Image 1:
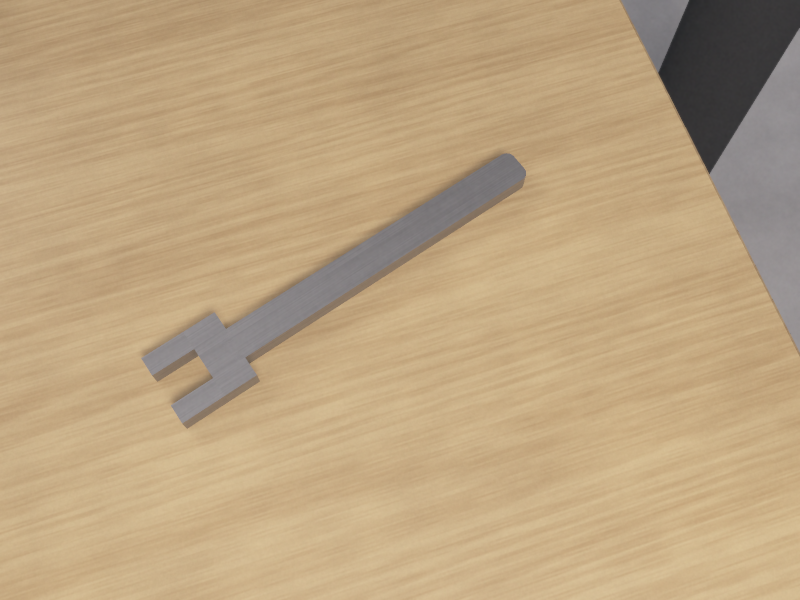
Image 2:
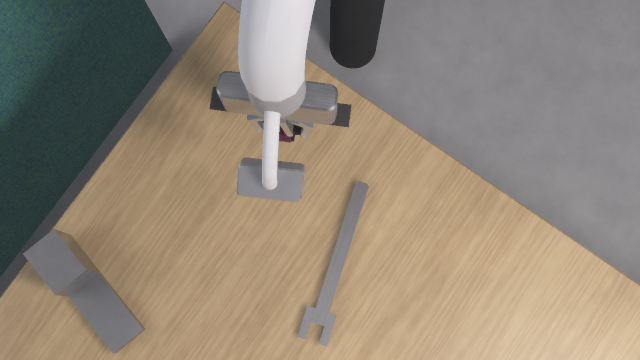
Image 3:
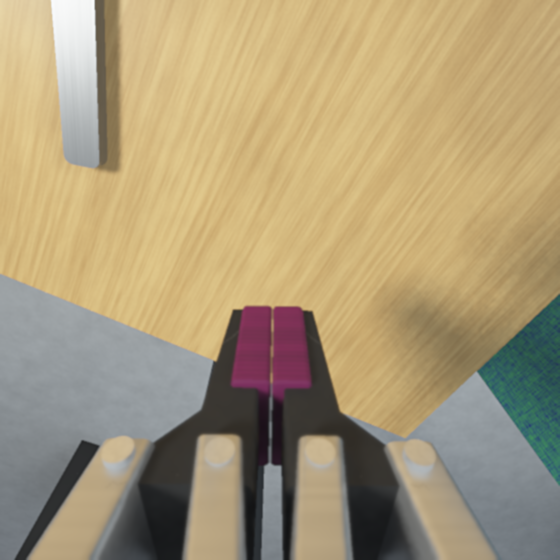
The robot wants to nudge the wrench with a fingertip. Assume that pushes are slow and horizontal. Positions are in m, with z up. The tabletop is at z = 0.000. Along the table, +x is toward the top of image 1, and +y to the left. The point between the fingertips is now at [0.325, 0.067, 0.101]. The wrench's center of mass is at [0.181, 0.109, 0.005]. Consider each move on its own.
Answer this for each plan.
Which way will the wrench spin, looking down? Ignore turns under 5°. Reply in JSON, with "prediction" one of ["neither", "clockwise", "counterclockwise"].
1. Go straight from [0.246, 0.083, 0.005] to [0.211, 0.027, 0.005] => {"prediction": "clockwise"}
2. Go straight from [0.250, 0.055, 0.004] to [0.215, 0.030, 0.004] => {"prediction": "clockwise"}
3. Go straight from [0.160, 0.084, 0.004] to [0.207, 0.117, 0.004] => {"prediction": "counterclockwise"}
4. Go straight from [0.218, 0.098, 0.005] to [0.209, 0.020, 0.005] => {"prediction": "clockwise"}
